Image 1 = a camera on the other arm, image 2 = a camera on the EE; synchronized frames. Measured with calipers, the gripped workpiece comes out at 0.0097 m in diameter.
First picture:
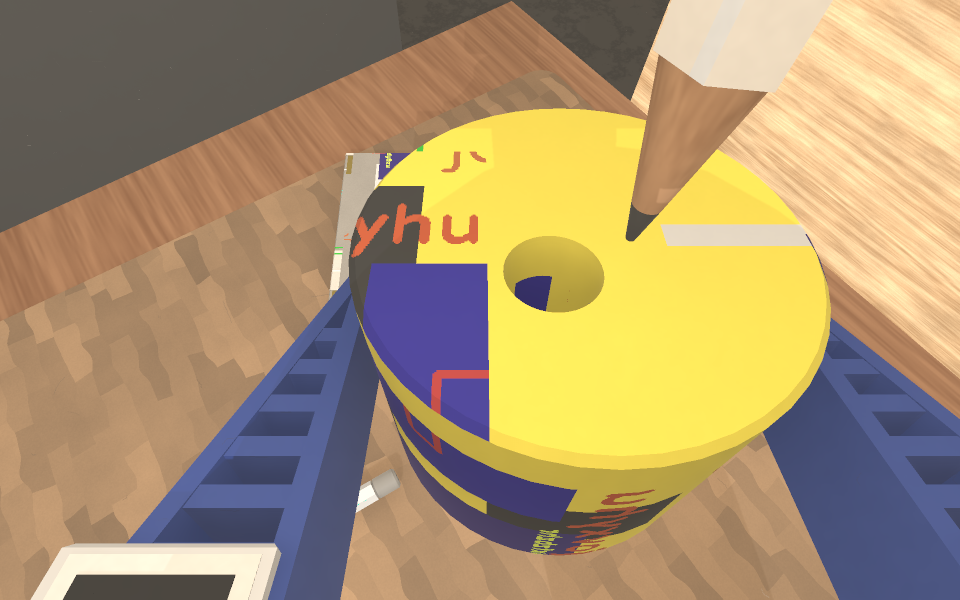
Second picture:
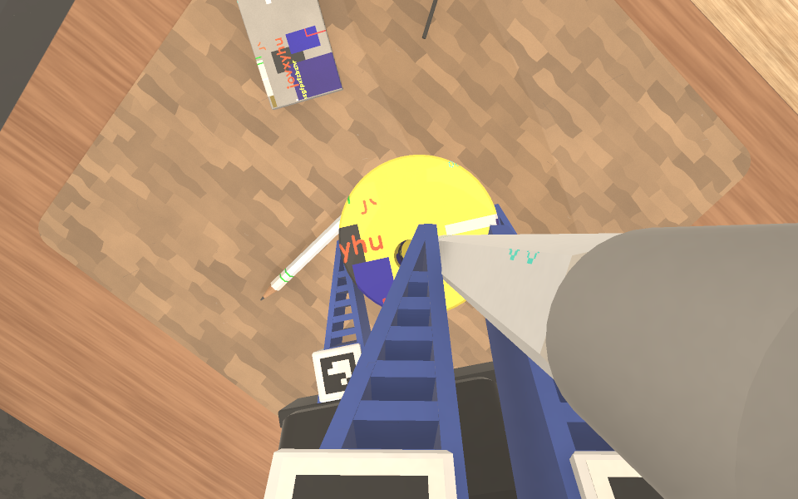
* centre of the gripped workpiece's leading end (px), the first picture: (630, 238)
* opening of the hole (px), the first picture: (553, 271)
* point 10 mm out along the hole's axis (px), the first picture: (566, 199)
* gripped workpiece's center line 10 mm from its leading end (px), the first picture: (671, 154)
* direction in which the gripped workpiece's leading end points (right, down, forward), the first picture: [-0.10, 0.59, 0.80]
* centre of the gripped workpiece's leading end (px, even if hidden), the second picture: (431, 249)
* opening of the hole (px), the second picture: (410, 255)
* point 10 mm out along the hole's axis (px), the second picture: (408, 257)
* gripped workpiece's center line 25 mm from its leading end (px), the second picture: (440, 253)
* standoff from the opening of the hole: 0.45 cm
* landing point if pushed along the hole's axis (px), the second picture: (431, 249)
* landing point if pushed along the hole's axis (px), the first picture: (619, 267)
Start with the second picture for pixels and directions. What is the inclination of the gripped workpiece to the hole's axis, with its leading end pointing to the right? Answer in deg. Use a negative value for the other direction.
-5
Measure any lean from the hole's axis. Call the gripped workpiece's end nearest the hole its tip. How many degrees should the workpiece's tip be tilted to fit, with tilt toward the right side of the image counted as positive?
5°
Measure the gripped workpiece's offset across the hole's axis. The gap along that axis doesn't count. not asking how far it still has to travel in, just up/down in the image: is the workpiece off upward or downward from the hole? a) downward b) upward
b
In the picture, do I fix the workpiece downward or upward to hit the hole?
Fix it downward in the picture.
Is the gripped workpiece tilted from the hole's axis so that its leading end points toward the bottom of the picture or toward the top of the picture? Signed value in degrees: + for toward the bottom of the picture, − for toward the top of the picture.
1
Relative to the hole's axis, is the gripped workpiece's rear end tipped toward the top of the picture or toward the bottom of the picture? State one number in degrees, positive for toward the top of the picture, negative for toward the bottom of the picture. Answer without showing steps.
1
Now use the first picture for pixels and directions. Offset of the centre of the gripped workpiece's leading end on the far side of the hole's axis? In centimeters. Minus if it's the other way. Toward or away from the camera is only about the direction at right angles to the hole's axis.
0.29
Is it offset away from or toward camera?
Away
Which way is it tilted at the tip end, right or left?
left
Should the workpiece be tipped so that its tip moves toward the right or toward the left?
Its tip should move toward the right.
